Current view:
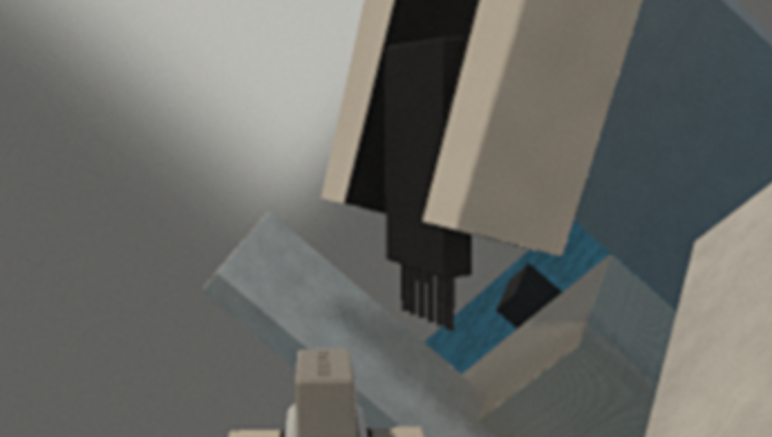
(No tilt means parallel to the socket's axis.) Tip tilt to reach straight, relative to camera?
2.3° toward the camera.

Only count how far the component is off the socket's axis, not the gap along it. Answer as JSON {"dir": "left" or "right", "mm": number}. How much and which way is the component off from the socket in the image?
{"dir": "right", "mm": 12}
